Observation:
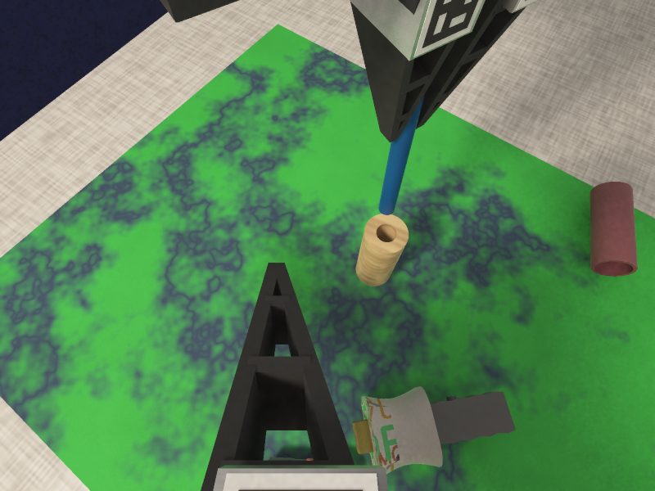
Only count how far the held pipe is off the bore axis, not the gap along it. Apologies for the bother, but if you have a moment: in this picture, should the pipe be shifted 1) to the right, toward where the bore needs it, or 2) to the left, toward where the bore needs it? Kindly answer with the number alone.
1

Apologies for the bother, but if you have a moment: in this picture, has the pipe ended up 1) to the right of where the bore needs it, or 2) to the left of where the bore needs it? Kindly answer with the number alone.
2

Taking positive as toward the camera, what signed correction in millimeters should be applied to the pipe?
+6.6 mm

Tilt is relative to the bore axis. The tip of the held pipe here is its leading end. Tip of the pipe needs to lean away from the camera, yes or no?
Yes

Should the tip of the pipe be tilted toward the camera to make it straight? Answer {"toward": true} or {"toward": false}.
{"toward": false}

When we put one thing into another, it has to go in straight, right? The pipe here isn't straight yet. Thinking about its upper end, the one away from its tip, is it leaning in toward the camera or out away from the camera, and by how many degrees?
Out away from the camera, 3.9 degrees.

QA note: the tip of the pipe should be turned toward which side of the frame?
Left
